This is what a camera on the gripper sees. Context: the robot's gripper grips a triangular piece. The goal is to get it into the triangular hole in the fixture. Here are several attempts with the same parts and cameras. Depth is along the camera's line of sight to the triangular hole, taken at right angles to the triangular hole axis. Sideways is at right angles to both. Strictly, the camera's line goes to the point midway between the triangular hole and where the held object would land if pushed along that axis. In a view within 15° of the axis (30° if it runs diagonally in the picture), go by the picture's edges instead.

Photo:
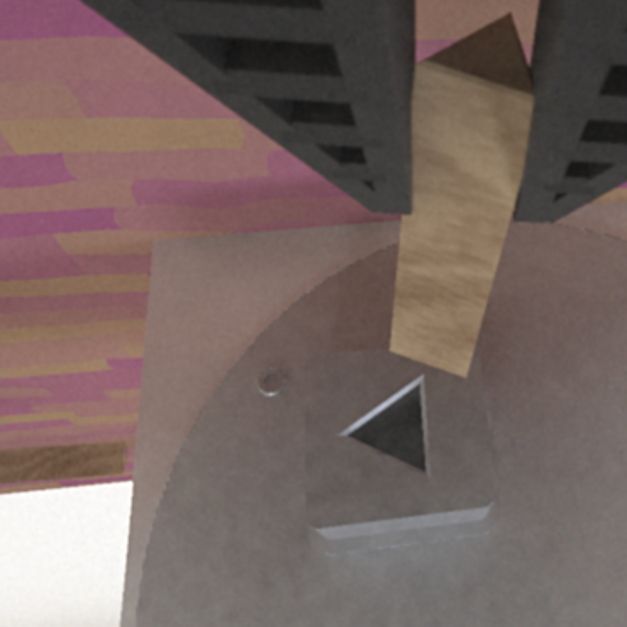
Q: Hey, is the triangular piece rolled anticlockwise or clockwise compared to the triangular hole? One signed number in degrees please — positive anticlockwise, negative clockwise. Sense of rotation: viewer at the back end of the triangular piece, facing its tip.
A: 5
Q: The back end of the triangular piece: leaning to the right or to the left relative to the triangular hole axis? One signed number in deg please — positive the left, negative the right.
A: -4
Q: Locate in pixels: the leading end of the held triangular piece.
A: (435, 344)
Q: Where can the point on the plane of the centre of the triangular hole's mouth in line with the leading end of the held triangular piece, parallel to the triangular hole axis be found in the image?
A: (435, 371)

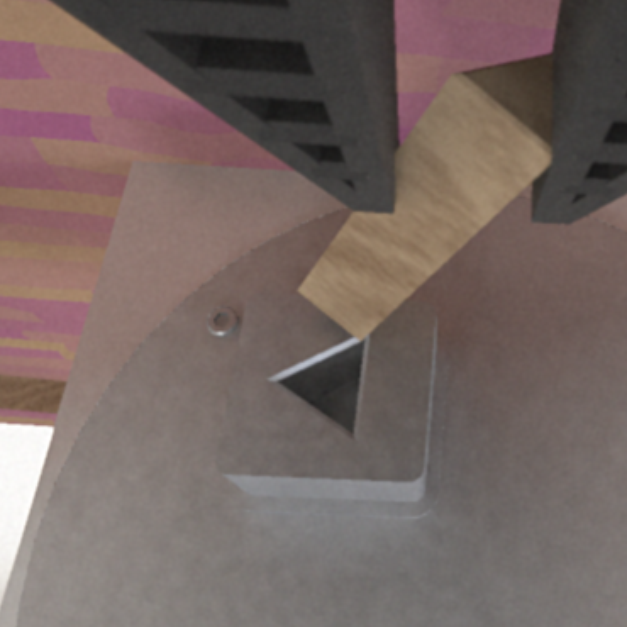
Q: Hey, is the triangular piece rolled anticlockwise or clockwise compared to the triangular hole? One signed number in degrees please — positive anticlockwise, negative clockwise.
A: 0
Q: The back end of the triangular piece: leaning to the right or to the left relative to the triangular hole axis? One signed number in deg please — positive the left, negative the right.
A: -18
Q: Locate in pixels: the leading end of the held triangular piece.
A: (342, 299)
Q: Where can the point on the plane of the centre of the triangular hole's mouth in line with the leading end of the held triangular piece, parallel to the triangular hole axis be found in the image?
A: (344, 306)
